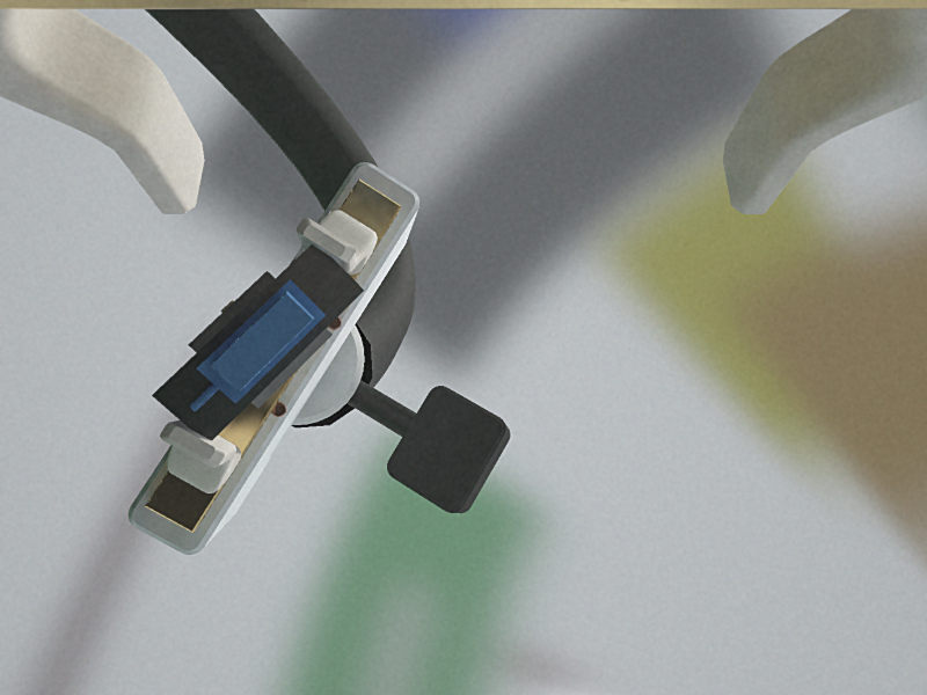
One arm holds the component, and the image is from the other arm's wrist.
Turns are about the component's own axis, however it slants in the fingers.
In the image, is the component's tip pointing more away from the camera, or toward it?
Toward

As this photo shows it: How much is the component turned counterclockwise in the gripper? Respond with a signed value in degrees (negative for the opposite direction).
-12.8
